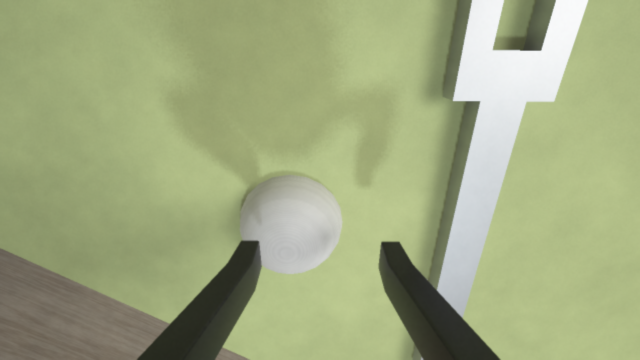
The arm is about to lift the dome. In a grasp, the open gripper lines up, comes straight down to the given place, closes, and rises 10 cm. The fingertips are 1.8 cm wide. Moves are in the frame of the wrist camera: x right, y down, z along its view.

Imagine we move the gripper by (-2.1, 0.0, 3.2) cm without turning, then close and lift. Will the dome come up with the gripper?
No.

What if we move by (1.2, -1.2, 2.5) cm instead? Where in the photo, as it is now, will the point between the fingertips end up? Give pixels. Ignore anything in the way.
(340, 225)

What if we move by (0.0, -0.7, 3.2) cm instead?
(320, 230)

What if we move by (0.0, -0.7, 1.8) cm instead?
(320, 234)

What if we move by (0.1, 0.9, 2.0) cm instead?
(321, 261)
